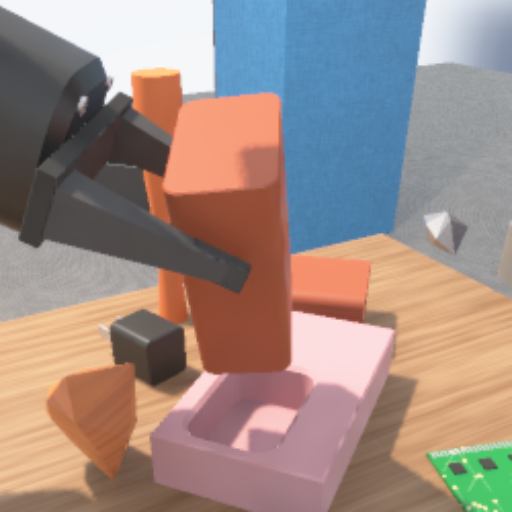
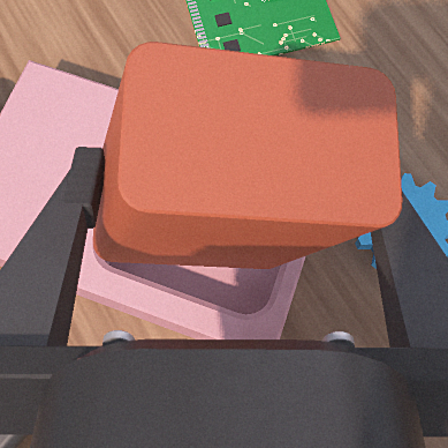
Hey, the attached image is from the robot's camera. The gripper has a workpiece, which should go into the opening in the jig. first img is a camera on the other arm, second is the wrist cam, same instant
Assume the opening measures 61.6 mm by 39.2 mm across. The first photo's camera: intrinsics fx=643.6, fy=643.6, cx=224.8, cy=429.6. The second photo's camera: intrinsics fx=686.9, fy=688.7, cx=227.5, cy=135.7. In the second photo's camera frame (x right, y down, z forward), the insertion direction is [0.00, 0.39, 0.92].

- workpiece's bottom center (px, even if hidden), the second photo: (192, 208)

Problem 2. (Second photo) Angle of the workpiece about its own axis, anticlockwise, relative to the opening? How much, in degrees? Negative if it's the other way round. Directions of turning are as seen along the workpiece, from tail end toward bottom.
19.3

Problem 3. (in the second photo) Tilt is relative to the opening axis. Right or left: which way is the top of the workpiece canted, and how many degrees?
Right, 14.1 degrees

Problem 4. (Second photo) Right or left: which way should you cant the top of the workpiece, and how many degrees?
Left, 14.1 degrees
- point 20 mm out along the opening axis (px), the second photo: (192, 218)
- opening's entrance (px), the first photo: (253, 399)
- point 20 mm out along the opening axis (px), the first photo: (253, 360)
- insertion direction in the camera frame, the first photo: [0.02, 0.79, 0.61]
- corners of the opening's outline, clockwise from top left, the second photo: (134, 156), (298, 212), (262, 320), (90, 258)

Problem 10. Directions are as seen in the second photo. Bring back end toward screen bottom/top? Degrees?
Toward screen top, 5.4°

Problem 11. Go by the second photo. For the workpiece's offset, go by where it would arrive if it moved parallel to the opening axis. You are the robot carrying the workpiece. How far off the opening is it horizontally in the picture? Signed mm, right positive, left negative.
+1 mm

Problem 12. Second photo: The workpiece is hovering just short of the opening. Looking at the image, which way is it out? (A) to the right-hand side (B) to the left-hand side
A

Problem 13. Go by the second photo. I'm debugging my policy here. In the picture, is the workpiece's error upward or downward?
Downward

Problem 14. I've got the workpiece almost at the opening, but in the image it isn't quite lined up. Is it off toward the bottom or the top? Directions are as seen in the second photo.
bottom
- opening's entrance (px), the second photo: (195, 234)
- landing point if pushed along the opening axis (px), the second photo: (197, 240)
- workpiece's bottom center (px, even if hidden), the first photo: (249, 322)
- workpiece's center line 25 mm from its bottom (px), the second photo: (211, 189)
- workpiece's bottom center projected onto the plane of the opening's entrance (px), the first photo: (248, 400)
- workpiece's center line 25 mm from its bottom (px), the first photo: (242, 270)

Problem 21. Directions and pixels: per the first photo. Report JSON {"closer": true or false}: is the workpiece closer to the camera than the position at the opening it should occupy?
{"closer": true}

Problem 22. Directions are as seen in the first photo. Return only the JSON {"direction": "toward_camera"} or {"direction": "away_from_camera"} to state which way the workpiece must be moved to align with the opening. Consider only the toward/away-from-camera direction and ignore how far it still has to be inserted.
{"direction": "away_from_camera"}
